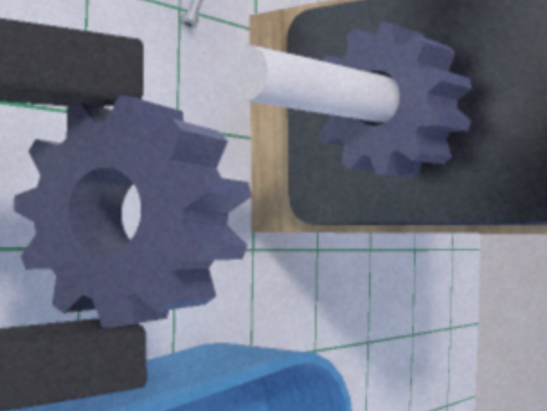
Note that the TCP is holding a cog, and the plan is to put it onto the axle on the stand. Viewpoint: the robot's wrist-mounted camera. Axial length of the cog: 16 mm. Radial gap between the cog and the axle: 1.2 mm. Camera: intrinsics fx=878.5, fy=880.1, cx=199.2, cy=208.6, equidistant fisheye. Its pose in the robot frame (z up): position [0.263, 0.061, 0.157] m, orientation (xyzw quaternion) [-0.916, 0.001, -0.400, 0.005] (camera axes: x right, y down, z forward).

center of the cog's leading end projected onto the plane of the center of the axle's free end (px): (247, 213)

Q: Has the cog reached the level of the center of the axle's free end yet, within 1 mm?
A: no

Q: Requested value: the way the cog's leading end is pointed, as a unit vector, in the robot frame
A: [0.96, -0.03, -0.27]

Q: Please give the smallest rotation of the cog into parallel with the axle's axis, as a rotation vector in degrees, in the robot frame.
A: [0, -16, 2]

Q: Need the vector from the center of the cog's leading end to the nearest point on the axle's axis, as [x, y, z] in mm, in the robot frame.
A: [0.0, 26.3, -0.1]

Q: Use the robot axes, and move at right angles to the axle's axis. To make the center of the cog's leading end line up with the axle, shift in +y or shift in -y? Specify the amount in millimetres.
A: 26.3 mm +y

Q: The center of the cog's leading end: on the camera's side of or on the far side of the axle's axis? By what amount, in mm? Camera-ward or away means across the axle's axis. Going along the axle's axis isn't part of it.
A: 3.5 mm to the camera's side

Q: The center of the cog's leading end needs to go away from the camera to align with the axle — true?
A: yes
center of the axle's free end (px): (245, 72)
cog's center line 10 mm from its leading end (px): (123, 211)
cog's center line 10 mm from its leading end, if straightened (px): (110, 213)

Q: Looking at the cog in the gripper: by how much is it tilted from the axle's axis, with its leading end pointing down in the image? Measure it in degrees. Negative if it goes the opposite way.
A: 4

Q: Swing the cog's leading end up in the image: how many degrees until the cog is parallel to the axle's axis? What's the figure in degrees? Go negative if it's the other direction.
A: 4
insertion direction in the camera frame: [0.68, 0.00, 0.73]
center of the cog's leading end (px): (155, 213)

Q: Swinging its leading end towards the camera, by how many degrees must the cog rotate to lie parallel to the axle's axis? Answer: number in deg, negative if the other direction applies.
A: 16
